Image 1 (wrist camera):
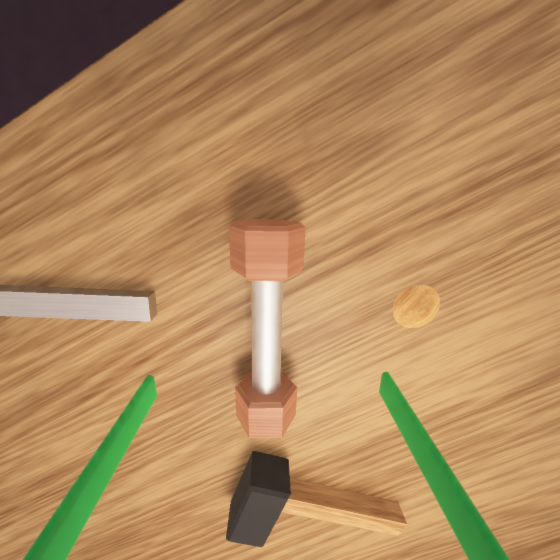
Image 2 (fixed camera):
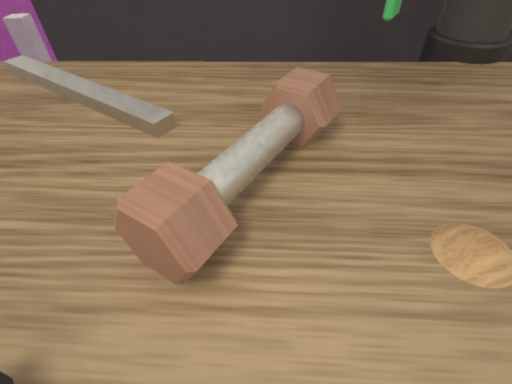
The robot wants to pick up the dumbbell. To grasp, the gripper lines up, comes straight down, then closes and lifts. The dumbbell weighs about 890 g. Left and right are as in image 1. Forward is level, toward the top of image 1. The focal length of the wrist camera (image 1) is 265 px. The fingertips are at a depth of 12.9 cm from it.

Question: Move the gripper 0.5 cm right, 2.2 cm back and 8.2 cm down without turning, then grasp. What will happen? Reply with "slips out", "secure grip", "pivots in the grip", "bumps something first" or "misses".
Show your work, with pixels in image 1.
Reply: Open fingertips: (208, 336) and (343, 335)
Their height above the table: 2.1 cm
Way in: clear.
The fingers overlap it by 1.4 cm from their tips.
Width at the pads: 2.4 cm
Once gripped, the pads press on it head-on.
Weight: about 890 g
Center of mass: (266, 332), 0.4 cm horizontally from the middle of where it's gripped
The pads can hold that.
Answer: secure grip

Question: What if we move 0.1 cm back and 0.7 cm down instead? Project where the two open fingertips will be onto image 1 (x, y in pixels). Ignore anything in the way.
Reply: (162, 378) and (374, 375)

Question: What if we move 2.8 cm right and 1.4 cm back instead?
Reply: (216, 406) and (429, 403)
